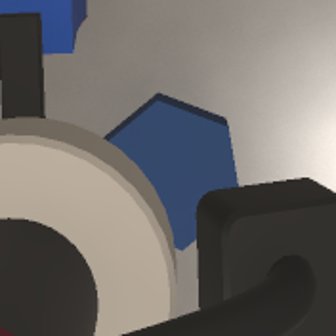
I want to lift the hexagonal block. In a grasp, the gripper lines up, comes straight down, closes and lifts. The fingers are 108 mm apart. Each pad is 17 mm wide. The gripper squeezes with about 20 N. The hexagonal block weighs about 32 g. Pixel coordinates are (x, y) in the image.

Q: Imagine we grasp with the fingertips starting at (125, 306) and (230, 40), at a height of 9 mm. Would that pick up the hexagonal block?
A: Yes.
